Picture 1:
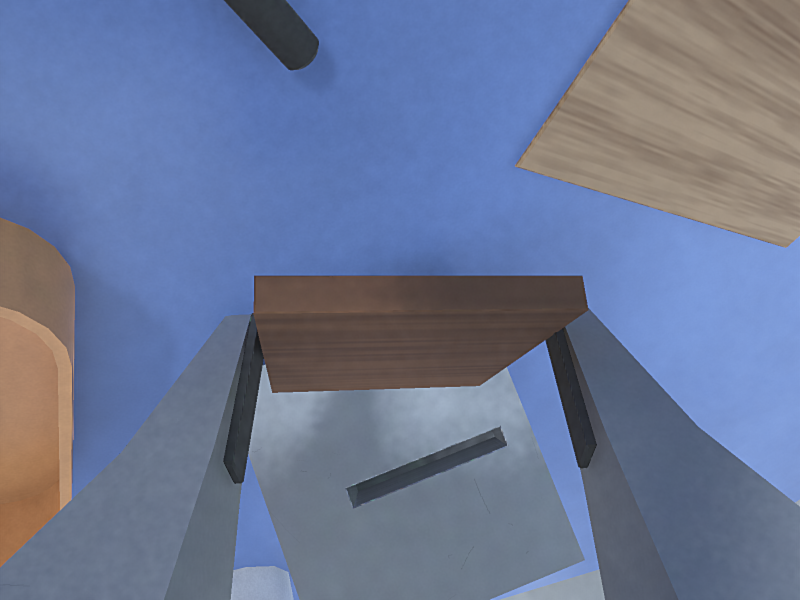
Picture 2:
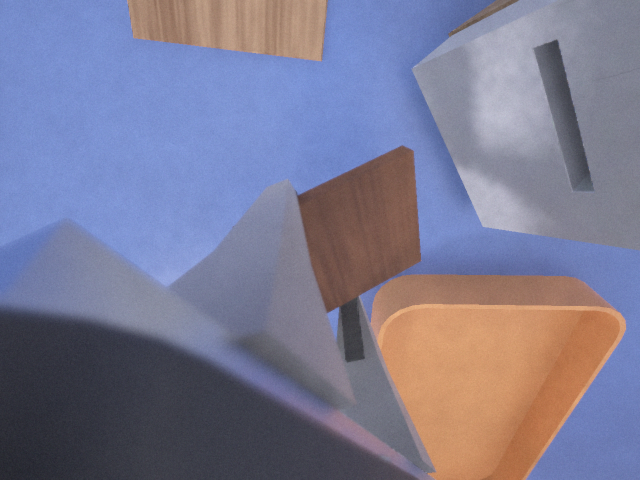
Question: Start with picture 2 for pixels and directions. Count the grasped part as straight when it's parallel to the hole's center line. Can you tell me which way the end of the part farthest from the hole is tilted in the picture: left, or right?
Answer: Left
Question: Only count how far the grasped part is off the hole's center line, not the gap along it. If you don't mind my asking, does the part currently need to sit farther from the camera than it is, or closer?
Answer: closer
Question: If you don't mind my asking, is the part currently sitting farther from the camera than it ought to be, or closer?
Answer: farther
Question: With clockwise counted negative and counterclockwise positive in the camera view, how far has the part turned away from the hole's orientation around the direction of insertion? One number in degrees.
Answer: -19°
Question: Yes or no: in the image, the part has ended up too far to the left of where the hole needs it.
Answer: Yes
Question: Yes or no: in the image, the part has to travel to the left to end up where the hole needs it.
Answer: No
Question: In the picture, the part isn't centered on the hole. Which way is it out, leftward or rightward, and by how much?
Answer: Leftward, 13.8 mm
